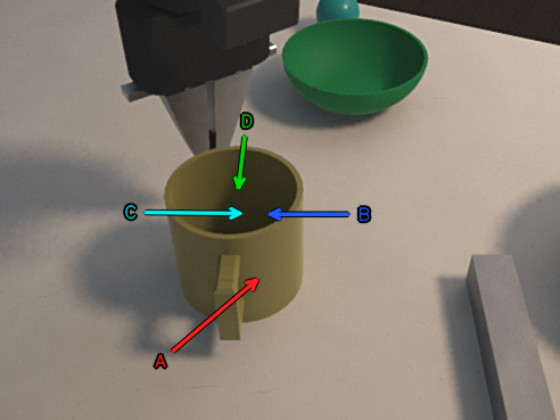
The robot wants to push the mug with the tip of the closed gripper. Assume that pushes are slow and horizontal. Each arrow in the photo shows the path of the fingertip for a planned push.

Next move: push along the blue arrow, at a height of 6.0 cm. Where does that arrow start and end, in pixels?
From (347, 214) to (270, 214)

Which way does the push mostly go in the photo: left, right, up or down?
left

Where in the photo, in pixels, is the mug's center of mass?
(237, 247)

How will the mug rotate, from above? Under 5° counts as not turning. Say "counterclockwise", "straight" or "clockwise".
straight
